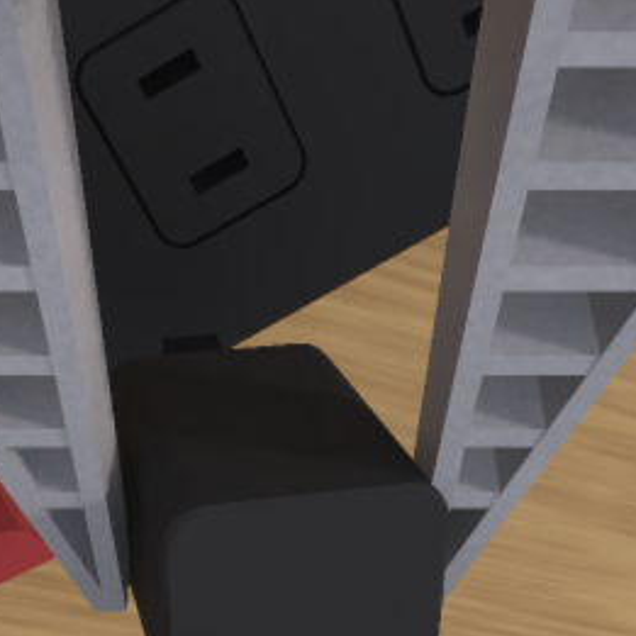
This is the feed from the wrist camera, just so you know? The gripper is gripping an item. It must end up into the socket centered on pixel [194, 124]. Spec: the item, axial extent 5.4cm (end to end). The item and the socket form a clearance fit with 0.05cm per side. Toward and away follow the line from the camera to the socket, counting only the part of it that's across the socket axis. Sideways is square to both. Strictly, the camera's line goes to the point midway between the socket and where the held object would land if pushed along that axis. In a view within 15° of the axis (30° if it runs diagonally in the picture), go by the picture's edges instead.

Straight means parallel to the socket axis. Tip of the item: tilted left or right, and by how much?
Left by 4°
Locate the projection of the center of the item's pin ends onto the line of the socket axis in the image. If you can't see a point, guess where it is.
(218, 164)
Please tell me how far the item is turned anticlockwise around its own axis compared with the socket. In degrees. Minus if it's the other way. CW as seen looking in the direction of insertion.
-27
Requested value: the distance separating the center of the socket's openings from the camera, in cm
15.8 cm
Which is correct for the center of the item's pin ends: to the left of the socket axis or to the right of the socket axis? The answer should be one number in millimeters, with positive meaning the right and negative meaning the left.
-13.5
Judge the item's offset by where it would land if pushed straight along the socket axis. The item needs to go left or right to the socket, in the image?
Right
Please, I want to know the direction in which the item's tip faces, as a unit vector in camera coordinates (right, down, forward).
[-0.23, -0.53, 0.82]
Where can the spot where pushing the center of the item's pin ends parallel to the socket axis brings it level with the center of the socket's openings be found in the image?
(171, 337)
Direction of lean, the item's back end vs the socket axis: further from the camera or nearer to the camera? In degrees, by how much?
4° nearer
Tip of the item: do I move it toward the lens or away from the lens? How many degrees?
Toward the lens, 4°
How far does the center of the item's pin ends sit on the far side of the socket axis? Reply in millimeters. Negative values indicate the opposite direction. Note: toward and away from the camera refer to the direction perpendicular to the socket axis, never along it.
23.5
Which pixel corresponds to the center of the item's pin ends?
(190, 391)
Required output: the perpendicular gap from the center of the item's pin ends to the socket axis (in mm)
27.1
